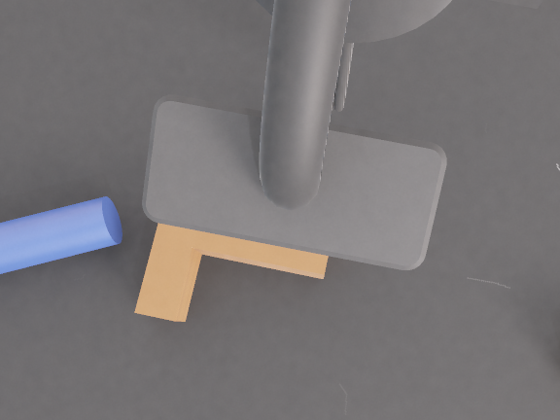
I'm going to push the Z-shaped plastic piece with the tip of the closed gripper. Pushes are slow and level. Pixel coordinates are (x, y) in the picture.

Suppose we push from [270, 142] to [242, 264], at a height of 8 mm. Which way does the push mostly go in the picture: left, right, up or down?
down

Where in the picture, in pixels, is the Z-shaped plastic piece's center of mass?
[245, 241]

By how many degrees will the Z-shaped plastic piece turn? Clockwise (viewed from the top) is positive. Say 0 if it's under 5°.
0
